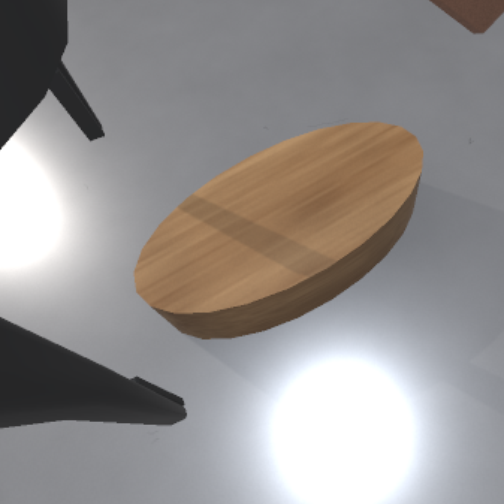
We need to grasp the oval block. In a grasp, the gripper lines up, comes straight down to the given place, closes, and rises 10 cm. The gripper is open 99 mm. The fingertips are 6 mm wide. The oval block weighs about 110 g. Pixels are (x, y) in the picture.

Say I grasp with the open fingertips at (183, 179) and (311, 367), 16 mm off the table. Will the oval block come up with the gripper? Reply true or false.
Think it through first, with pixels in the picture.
Way in: clear.
The fingers overlap it by 17 mm from their tips.
Width at the pads: 52 mm
Once gripped, the pads press on it about 10° from head-on.
Weight: about 110 g
Center of mass: (291, 229), 24 mm horizontally from the middle of where it's gripped
The pads can hold that.
Answer: true
